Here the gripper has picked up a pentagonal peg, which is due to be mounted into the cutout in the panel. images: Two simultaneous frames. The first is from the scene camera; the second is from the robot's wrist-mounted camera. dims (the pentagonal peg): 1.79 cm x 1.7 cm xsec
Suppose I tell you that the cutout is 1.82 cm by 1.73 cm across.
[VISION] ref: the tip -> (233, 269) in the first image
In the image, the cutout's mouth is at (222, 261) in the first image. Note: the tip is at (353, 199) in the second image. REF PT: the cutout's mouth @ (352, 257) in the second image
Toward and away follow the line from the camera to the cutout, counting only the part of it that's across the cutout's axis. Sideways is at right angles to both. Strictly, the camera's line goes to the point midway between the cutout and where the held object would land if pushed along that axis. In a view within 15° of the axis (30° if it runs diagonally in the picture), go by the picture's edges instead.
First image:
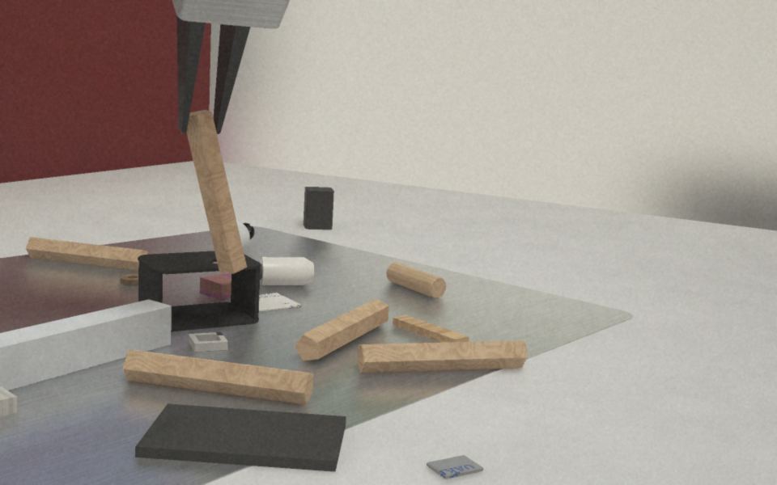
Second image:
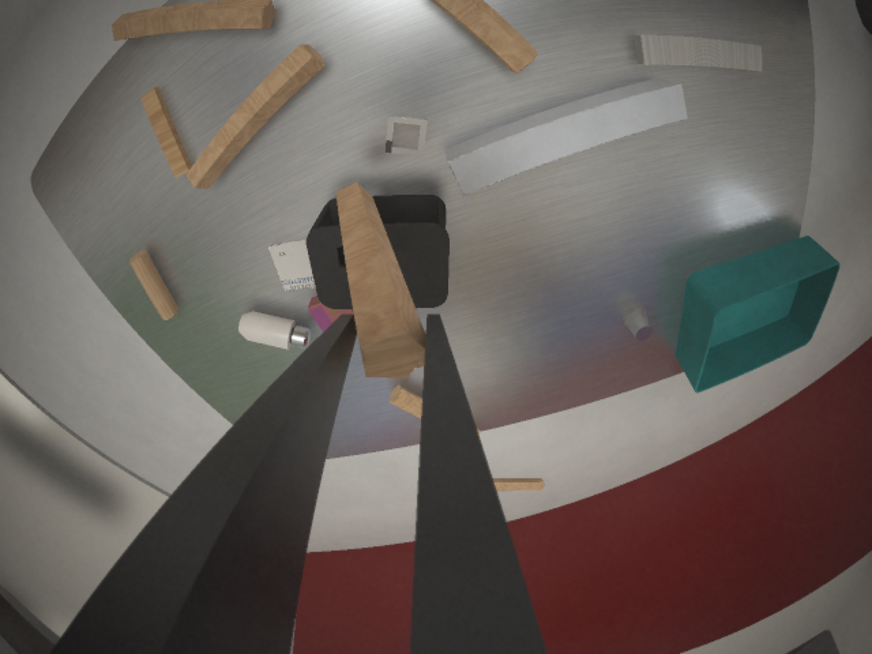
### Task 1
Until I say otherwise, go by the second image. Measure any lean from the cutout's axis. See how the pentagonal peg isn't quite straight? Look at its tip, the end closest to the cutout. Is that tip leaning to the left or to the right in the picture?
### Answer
Left
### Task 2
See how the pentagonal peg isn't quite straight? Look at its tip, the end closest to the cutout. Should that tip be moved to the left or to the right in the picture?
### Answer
Right
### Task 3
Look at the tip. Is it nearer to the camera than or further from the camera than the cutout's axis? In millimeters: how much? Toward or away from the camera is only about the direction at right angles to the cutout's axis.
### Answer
Nearer, 32.1 mm
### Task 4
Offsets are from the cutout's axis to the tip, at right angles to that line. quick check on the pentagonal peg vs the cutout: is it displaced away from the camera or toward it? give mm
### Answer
toward the camera, 32.1 mm
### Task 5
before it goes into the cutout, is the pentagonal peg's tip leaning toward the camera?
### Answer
no
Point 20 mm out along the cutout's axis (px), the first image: (223, 233)
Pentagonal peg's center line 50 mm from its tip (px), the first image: (216, 197)
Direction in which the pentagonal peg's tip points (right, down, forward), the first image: [0.16, 0.93, 0.32]
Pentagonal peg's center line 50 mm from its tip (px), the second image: (365, 248)
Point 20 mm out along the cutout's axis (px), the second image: (345, 278)
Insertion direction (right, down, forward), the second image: [-0.02, -0.66, 0.75]
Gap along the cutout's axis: 2.3 mm
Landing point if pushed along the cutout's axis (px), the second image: (353, 198)
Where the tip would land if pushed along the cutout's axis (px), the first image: (233, 272)
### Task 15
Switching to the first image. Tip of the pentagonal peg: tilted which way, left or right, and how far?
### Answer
13.8° to the right
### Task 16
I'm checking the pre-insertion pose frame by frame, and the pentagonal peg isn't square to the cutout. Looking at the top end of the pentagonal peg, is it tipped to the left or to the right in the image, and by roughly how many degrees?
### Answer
To the left, about 13.8°
